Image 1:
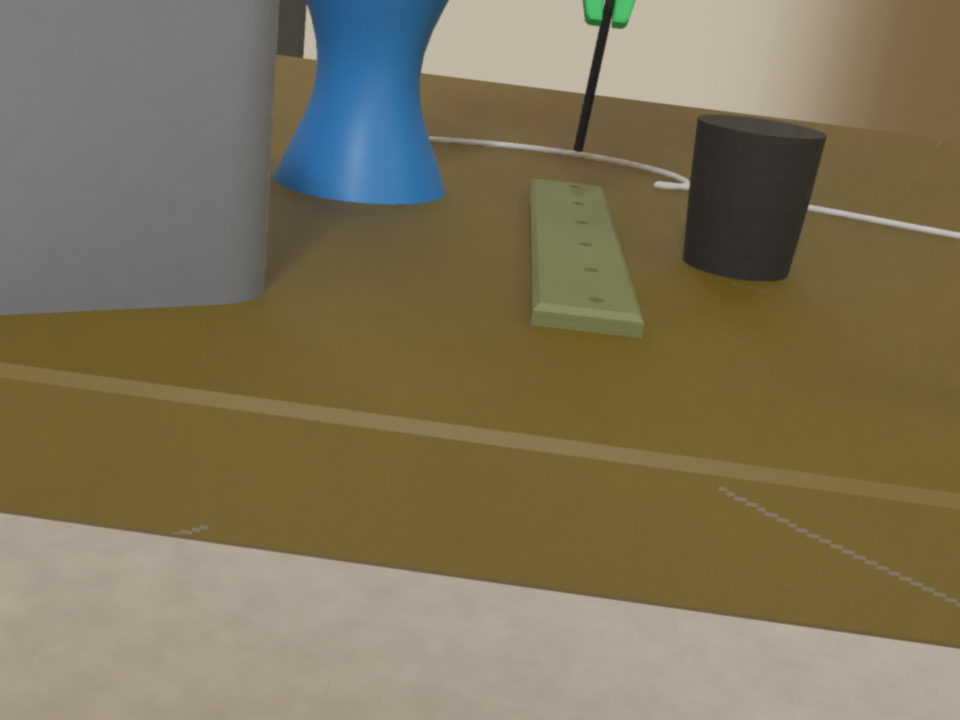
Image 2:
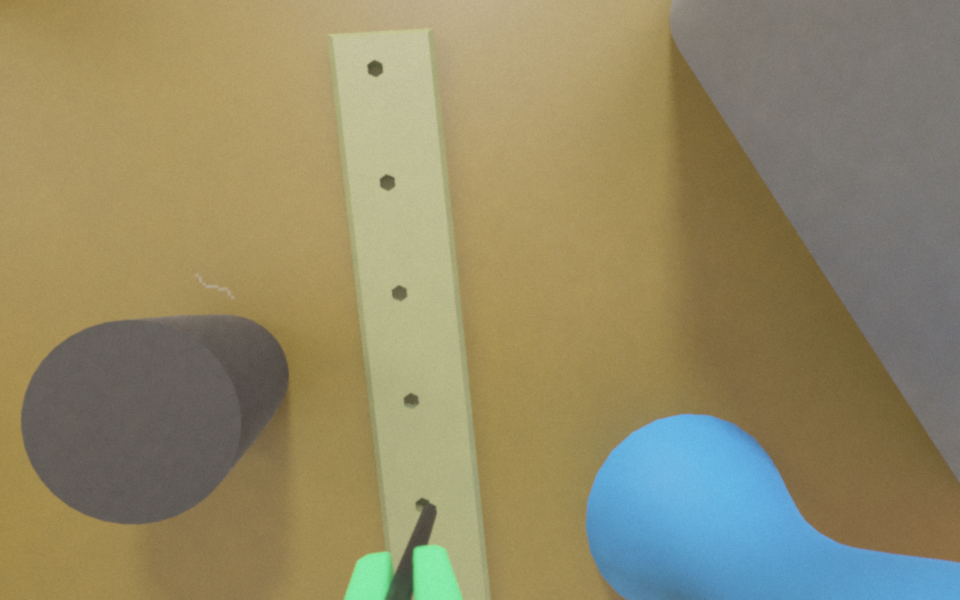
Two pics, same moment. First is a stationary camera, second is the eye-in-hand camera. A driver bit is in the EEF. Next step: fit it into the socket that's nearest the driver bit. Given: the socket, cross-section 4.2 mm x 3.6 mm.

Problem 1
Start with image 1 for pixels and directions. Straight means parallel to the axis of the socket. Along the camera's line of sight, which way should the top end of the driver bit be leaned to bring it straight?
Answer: Away from the camera
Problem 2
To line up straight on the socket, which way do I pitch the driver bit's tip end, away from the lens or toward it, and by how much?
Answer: Toward the lens, 13°
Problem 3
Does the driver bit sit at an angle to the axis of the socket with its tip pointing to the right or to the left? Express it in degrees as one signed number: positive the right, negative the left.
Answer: -4
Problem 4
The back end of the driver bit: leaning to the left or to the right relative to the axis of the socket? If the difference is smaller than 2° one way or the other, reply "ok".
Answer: right
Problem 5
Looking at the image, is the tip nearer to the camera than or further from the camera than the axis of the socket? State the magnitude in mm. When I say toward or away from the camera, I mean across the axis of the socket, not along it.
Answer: nearer, 7 mm
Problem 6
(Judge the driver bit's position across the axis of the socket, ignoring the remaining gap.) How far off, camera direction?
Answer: 7 mm too close to the camera.
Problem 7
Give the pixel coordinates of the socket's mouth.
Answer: (577, 203)
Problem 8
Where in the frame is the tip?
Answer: (577, 150)
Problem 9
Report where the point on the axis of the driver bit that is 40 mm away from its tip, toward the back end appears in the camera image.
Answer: (605, 20)
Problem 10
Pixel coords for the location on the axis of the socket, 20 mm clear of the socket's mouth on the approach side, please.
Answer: (586, 139)
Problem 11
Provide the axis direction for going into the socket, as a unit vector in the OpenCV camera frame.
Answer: [-0.11, 0.93, 0.34]
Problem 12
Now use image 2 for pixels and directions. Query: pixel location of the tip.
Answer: (430, 510)
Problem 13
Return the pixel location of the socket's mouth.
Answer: (422, 505)
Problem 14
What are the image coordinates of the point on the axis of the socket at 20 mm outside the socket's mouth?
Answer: (420, 548)
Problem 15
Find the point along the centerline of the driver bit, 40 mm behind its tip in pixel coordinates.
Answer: (406, 576)
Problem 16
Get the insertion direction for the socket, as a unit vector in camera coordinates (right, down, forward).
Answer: [-0.09, -0.06, 0.99]
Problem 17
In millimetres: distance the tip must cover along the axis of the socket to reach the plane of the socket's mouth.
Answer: 17 mm
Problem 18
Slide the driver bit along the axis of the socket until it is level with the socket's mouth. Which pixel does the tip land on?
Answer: (430, 477)
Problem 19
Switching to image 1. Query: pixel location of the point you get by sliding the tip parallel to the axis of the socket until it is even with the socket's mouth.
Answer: (569, 207)
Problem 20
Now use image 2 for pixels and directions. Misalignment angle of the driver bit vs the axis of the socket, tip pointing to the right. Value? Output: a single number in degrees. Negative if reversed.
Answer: 5
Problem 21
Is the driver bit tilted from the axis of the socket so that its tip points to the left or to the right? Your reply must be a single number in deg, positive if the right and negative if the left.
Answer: 5
